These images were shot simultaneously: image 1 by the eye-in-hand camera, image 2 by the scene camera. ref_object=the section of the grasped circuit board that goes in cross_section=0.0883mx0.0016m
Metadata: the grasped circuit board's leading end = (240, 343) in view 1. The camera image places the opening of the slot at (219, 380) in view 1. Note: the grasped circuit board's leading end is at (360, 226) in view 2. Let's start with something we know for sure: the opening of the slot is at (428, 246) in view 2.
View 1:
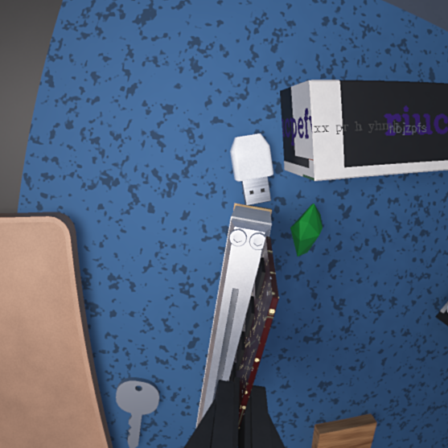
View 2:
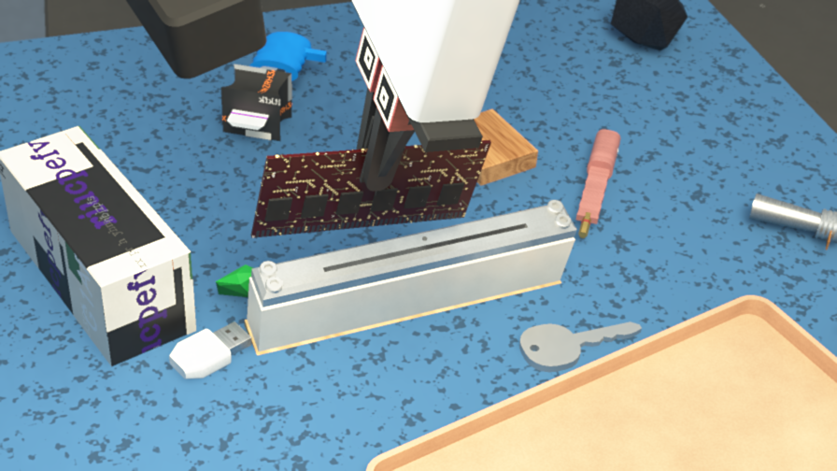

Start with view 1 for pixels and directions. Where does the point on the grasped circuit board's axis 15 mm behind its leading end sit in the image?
(239, 368)
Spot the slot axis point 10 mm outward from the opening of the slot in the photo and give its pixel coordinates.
(216, 393)
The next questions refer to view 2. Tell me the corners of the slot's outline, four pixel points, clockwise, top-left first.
(326, 266), (522, 223), (524, 227), (328, 270)
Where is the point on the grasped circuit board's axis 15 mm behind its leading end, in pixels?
(368, 199)
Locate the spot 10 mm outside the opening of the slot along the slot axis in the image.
(431, 231)
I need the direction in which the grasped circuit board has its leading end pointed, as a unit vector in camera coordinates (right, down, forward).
[-0.23, 0.67, 0.70]
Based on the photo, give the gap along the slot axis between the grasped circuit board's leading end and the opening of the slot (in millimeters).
15.9 mm
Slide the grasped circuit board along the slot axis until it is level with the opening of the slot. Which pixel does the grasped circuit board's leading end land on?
(356, 251)
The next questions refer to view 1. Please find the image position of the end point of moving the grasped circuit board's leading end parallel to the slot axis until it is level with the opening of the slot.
(242, 325)
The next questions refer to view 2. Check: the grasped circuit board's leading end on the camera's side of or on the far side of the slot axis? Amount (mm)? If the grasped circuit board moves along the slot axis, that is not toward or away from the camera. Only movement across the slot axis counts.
Camera's side, 9.4 mm
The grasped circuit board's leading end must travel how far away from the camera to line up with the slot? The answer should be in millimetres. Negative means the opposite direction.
9.4
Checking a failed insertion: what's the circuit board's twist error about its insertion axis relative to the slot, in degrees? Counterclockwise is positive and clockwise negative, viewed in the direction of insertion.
-2°
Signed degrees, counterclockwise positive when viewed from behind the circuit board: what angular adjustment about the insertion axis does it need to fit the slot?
+2
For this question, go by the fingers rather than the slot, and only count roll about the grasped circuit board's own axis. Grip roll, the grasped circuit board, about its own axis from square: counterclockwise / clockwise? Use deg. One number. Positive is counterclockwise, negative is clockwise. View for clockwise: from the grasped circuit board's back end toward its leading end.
-1
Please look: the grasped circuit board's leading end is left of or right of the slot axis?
Left
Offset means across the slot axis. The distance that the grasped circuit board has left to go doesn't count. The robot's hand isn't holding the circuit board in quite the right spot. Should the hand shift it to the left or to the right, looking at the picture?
It should shift it to the right.
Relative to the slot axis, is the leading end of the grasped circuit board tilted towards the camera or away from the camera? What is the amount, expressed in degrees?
Towards, 6 deg
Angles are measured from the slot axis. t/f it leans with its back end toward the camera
false
